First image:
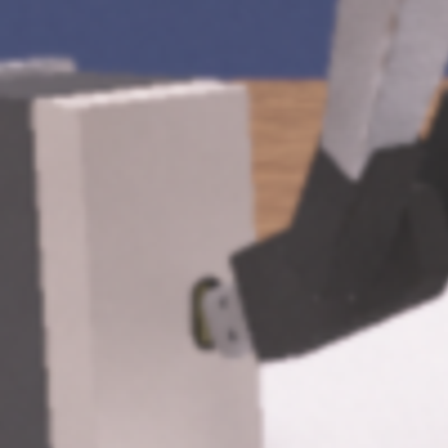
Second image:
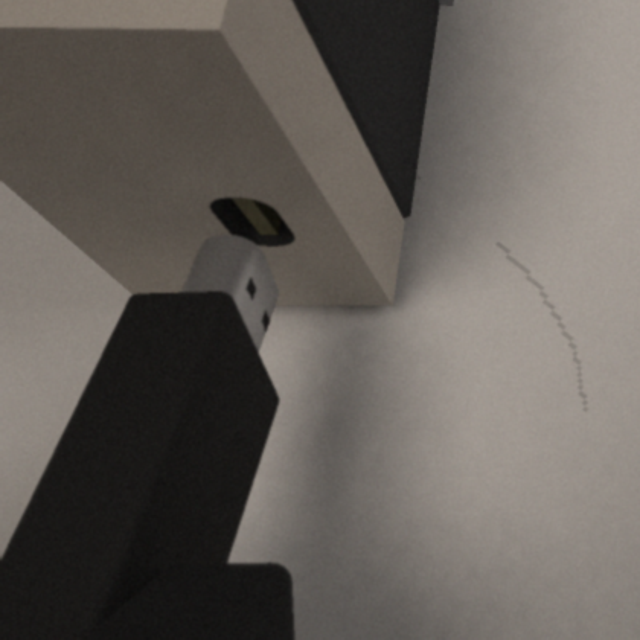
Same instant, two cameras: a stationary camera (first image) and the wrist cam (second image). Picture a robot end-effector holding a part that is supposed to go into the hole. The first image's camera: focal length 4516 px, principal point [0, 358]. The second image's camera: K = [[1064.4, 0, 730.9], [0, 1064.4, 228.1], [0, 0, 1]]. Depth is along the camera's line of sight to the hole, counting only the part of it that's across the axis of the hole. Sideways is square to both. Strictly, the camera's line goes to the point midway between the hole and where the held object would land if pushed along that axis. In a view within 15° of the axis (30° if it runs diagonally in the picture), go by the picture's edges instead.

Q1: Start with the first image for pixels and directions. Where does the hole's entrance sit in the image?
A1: [208, 314]

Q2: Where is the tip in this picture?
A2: [225, 324]

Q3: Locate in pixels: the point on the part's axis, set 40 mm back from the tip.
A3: [389, 250]

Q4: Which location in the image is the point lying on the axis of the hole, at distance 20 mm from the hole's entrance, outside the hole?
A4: [292, 325]

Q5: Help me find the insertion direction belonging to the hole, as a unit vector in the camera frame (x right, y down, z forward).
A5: [-0.55, -0.09, 0.83]

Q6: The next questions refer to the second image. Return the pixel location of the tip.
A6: [241, 270]

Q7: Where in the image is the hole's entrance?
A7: [253, 223]

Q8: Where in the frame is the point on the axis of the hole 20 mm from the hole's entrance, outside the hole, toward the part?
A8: [213, 412]

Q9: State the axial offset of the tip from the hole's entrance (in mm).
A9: 4.9 mm

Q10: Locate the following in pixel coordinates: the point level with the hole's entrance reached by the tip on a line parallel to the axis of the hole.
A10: [250, 227]

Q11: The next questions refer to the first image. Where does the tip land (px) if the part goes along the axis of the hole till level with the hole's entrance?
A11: [205, 322]

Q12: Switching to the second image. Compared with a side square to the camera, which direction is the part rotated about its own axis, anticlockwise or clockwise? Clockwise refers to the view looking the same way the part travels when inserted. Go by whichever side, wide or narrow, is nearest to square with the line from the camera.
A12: Anticlockwise

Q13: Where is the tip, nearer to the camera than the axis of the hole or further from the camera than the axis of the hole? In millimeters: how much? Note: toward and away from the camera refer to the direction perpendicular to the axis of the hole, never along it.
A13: Further, 1.2 mm

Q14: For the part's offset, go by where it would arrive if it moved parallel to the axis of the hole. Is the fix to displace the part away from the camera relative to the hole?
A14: No

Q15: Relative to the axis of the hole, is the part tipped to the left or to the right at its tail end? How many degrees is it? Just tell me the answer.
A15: Left, 6.8 degrees

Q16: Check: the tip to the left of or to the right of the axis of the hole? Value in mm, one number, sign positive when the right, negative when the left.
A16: -0.2

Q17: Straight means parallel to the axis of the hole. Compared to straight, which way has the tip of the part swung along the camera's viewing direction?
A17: Away from the camera

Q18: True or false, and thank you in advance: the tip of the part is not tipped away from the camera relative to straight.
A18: False

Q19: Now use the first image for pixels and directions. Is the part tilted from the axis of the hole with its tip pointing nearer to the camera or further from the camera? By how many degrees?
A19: Further, 3.4 degrees

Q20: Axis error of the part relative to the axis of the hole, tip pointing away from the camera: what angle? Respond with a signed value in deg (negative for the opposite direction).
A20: +3.4

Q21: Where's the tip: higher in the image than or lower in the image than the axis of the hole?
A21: Lower

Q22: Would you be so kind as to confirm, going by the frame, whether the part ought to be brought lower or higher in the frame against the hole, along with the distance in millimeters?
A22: Higher, 1.2 mm
